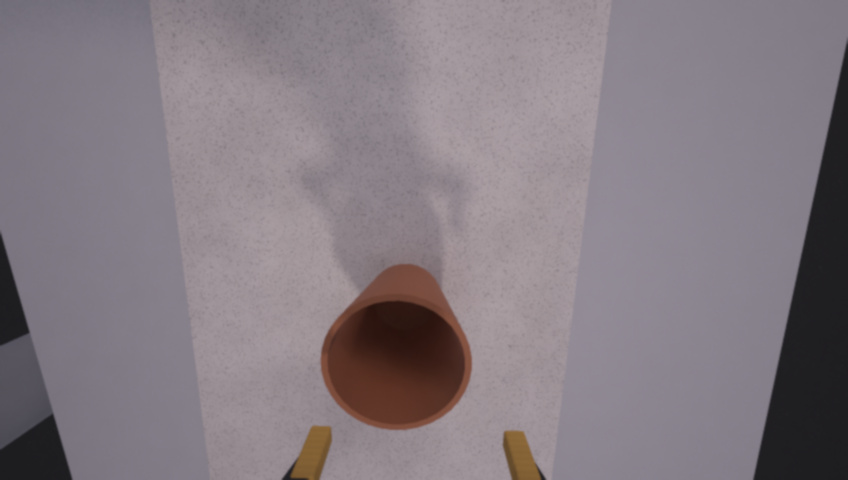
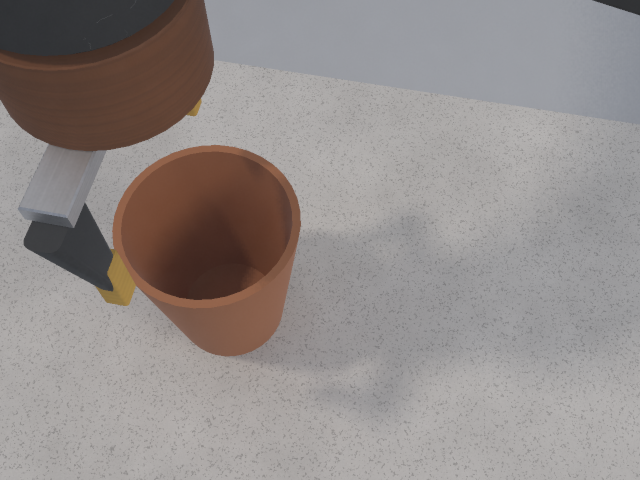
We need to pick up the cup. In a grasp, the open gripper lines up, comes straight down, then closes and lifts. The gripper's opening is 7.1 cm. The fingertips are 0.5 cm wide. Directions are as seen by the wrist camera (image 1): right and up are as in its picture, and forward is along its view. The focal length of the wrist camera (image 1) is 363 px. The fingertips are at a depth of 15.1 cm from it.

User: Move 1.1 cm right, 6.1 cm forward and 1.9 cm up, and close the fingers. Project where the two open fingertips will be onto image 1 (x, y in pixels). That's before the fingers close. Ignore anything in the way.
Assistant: (378, 345) and (499, 348)

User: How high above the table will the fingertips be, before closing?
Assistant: 6.3 cm

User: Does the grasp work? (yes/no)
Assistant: yes

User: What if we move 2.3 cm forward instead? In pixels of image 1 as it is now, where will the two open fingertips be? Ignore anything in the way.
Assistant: (344, 409) and (492, 413)

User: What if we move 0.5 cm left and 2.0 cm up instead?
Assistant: (320, 387) and (491, 391)

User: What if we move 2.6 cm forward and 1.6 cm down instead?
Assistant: (345, 437) and (491, 440)

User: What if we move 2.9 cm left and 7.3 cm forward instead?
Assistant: (314, 370) and (429, 373)
